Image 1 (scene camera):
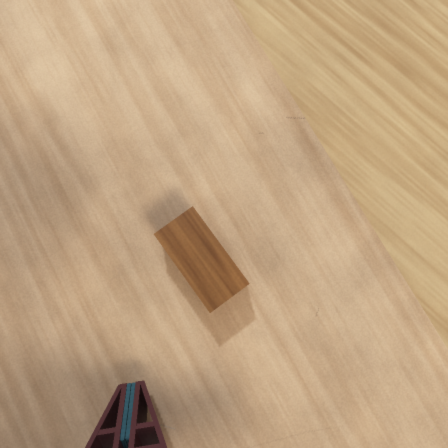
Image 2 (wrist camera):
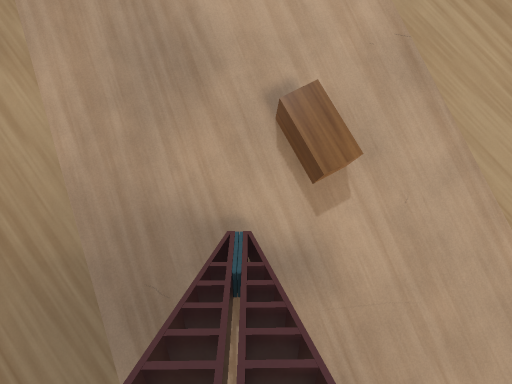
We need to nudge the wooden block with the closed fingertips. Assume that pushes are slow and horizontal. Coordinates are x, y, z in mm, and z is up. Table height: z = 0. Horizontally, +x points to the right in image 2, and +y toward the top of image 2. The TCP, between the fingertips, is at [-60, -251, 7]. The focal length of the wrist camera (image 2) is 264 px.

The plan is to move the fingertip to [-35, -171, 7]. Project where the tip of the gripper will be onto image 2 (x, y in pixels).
[288, 89]

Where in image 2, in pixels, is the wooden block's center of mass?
[315, 134]

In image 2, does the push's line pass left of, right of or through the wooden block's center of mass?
Left of it

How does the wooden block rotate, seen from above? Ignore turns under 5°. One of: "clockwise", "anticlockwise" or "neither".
clockwise
